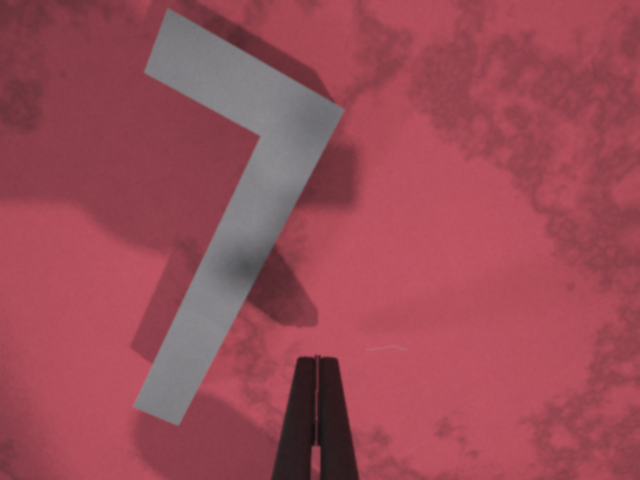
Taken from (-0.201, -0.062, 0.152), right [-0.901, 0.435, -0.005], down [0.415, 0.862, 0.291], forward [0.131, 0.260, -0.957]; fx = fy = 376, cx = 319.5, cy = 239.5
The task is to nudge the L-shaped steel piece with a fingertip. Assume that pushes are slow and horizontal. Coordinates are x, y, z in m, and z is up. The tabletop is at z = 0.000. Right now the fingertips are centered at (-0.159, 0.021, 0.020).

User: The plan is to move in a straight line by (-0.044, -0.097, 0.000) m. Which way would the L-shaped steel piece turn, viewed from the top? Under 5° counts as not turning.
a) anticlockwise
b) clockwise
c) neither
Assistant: a

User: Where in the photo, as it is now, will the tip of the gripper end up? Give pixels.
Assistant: (310, 83)

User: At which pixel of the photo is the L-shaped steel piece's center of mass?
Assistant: (231, 227)

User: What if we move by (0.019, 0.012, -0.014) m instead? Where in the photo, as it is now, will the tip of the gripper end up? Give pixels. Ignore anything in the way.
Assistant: (292, 381)

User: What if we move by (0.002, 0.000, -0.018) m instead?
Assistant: (313, 342)
